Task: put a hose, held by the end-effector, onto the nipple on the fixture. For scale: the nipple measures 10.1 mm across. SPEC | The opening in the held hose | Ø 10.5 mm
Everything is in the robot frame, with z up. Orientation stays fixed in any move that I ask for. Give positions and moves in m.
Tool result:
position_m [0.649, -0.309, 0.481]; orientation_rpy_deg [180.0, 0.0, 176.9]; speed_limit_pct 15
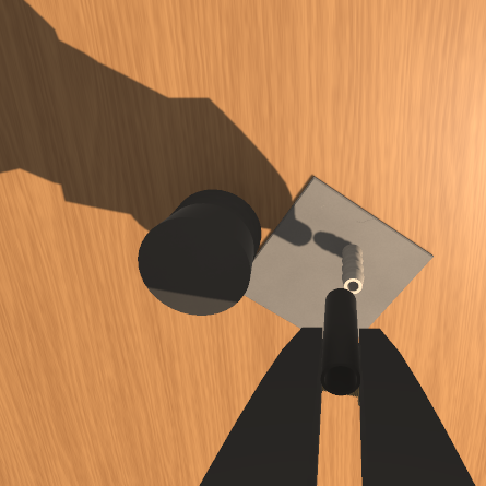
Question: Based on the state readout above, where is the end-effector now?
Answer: [0.649, -0.309, 0.481]
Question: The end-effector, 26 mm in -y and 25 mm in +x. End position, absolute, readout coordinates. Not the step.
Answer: [0.674, -0.335, 0.481]
